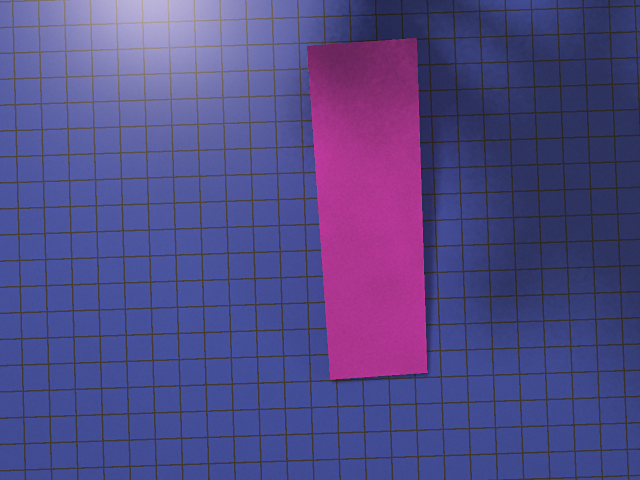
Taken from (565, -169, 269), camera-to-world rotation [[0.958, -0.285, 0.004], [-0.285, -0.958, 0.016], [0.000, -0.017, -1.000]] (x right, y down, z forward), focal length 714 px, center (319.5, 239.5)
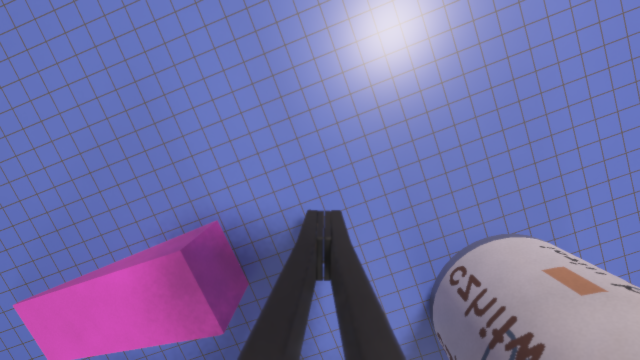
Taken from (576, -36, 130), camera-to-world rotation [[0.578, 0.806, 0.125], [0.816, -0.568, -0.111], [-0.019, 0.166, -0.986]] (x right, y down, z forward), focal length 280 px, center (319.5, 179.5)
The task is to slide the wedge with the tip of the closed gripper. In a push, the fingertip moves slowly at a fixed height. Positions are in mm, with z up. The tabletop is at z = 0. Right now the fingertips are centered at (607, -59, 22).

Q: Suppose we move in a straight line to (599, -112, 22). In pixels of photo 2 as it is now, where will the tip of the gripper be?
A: (209, 283)

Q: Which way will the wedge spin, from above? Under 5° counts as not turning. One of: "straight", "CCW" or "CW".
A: straight

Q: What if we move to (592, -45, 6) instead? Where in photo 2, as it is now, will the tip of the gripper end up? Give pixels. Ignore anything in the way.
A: (330, 174)

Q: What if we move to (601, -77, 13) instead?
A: (282, 233)
